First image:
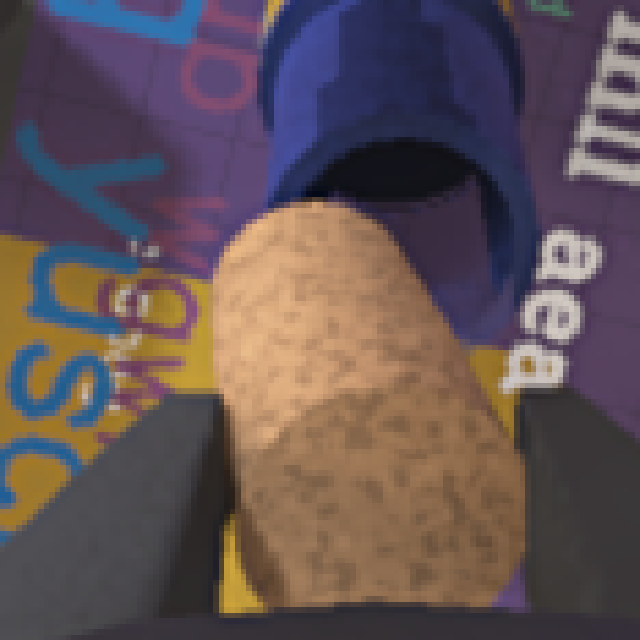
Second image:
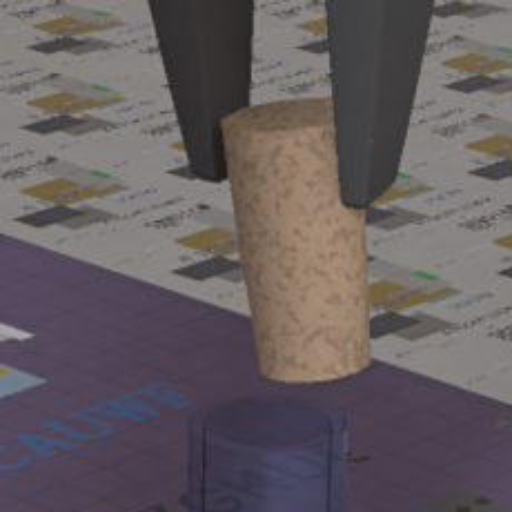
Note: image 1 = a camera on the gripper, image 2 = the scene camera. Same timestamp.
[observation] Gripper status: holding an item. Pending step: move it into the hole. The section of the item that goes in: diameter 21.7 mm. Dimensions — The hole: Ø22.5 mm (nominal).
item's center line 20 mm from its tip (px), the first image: (340, 387)
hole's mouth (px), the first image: (401, 244)
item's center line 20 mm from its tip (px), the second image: (303, 253)

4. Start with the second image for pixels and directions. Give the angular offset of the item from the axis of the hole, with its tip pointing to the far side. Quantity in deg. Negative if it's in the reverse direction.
-4
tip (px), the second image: (315, 364)
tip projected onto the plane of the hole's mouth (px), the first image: (312, 249)
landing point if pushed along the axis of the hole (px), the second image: (313, 431)
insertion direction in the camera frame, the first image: [-0.01, -0.37, 0.93]
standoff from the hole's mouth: 12.4 mm
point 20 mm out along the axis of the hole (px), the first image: (407, 325)
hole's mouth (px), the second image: (267, 422)

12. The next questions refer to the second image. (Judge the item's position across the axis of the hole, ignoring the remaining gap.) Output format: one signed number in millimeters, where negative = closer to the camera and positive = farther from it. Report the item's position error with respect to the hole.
-3.7

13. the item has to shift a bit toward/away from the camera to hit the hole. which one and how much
away, 3.7 mm
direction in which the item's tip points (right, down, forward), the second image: [0.13, 0.96, 0.25]
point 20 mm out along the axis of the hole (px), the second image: (269, 314)
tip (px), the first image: (310, 297)
